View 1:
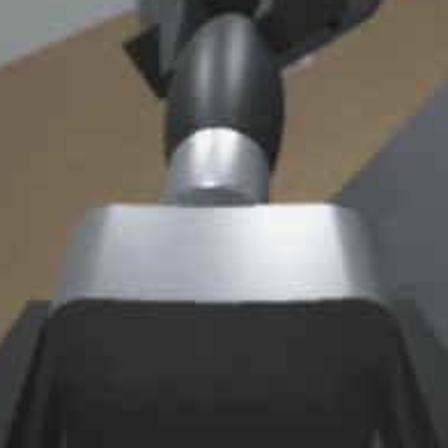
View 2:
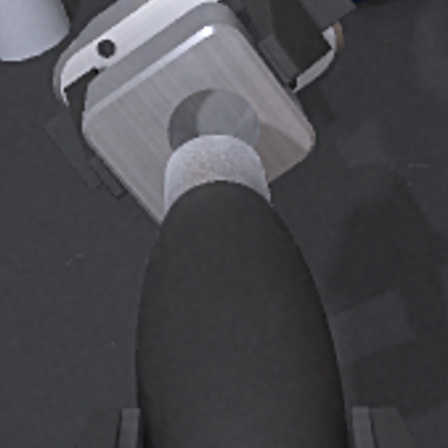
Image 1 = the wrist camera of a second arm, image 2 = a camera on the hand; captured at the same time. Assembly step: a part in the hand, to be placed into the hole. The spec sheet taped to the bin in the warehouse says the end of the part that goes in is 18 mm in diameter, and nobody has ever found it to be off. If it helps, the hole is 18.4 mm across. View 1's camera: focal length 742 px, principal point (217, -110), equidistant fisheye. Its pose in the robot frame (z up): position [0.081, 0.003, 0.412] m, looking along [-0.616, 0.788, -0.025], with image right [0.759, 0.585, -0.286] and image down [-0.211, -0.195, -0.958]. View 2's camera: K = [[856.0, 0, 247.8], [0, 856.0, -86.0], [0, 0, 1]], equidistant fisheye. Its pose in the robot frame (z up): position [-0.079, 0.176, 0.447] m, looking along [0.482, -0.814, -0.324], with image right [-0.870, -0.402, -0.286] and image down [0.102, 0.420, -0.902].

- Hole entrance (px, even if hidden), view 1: (198, 308)
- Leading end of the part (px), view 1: (213, 230)
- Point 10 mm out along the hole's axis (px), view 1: (200, 264)
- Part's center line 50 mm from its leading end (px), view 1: (226, 96)
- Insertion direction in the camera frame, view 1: [0.00, 0.17, -0.98]
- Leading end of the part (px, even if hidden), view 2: (214, 177)
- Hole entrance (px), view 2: (213, 131)
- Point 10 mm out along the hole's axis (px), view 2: (218, 152)
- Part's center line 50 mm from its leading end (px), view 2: (235, 357)
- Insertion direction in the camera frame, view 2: [-0.13, -0.15, 0.98]
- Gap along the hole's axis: 18.7 mm
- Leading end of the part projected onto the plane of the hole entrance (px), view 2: (205, 135)
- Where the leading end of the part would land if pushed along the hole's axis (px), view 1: (212, 307)
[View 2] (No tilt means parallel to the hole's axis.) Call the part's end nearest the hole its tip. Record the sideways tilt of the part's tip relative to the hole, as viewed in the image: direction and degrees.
Right, 3°
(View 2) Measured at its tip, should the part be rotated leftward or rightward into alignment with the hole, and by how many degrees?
Leftward, 3°
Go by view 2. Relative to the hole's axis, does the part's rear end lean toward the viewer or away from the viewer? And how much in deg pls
Away, 1 degree
